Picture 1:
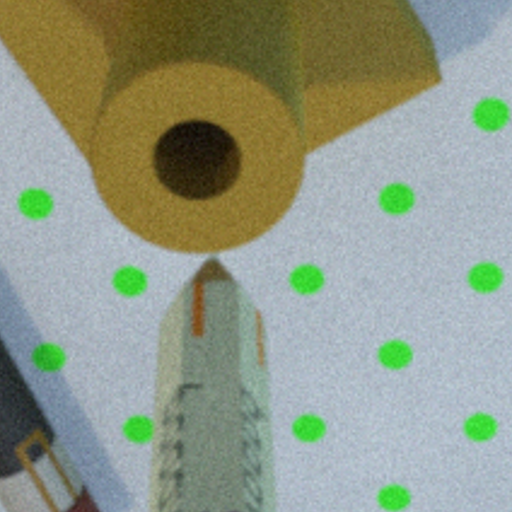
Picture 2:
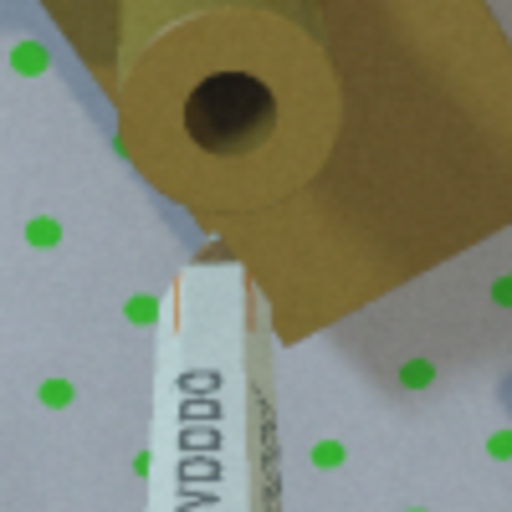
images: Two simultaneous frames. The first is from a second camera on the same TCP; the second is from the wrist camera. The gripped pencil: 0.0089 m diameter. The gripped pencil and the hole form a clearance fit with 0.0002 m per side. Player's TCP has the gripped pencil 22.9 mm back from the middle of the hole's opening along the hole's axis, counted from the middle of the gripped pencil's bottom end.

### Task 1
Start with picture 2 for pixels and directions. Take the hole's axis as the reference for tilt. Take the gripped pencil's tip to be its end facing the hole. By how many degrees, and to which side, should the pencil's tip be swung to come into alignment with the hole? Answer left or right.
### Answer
2 degrees, left
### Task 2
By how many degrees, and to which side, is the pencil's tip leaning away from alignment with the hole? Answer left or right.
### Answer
2 degrees, right
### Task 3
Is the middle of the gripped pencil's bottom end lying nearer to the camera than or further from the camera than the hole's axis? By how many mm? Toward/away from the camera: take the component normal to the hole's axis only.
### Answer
1.0 mm further
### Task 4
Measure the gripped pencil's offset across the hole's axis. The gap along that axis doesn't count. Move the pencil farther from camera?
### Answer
No
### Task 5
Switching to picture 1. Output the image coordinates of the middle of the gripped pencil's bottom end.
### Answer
[212, 259]
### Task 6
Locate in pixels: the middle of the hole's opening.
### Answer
[196, 160]
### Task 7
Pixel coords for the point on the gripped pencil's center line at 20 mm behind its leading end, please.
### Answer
[212, 383]
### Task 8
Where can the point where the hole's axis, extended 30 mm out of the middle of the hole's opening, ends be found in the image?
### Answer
[179, 312]
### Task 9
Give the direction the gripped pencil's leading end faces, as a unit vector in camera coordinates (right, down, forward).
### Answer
[0.00, -0.37, 0.93]
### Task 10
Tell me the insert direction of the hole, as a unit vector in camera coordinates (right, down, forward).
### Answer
[0.04, -0.38, 0.93]
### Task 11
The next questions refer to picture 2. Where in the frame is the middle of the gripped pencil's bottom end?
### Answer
[214, 238]
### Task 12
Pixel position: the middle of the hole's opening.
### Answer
[230, 114]
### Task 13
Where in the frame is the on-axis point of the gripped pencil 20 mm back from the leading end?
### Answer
[214, 370]
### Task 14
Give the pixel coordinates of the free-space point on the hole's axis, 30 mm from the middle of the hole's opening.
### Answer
[248, 266]
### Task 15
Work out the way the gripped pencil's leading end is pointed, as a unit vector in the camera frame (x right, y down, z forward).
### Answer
[0.00, -0.37, 0.93]
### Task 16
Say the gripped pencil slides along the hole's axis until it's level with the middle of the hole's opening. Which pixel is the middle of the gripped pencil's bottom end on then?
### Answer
[205, 126]
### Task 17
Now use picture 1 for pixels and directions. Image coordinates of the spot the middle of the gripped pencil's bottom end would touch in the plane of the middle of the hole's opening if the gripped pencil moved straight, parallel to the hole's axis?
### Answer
[221, 150]
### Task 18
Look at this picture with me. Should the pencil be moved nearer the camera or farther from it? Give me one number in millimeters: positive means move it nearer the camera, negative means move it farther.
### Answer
-1.4 mm
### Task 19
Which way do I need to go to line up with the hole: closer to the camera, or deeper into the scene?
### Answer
Deeper into the scene.
